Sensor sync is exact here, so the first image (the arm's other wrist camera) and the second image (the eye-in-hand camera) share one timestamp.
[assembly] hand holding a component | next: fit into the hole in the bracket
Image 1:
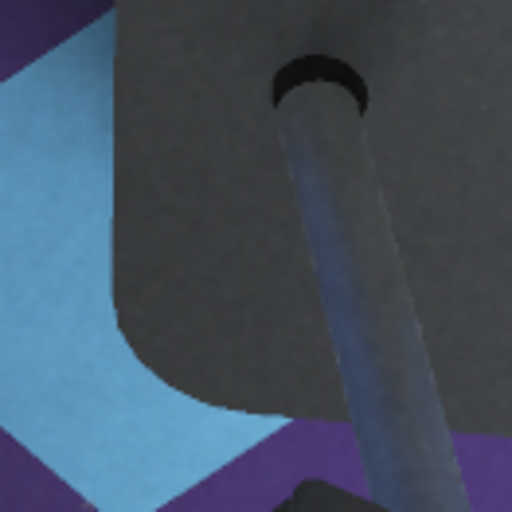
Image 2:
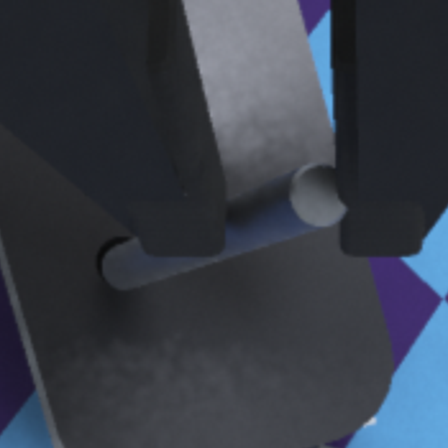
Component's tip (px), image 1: [316, 110]
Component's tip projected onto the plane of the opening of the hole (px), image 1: [316, 104]
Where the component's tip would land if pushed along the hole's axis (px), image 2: [122, 268]
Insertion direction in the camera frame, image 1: [-0.10, -0.68, 0.72]

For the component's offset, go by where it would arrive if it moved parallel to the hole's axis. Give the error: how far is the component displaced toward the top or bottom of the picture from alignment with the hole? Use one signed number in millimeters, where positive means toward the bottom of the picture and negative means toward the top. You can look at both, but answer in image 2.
+1 mm

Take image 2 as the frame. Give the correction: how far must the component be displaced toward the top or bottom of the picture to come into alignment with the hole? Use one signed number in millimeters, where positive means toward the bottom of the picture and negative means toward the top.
-1 mm
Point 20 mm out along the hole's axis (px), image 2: [129, 245]
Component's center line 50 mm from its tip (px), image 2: [259, 217]
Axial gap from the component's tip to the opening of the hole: 1 mm
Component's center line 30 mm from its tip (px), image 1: [391, 394]

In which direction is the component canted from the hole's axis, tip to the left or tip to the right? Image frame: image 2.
Left

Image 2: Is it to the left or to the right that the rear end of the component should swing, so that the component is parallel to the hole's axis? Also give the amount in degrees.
Left, 13 deg

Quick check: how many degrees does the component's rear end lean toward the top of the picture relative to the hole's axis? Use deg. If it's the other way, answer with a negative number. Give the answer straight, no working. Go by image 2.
1

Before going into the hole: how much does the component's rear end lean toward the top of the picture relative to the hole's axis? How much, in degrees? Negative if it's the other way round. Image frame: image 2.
1
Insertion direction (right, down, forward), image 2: [-0.21, -0.01, 0.98]
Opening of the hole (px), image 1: [319, 95]
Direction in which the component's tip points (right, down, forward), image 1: [-0.31, -0.72, 0.62]
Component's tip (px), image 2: [122, 268]
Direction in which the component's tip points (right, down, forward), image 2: [-0.43, 0.01, 0.90]
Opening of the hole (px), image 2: [122, 262]
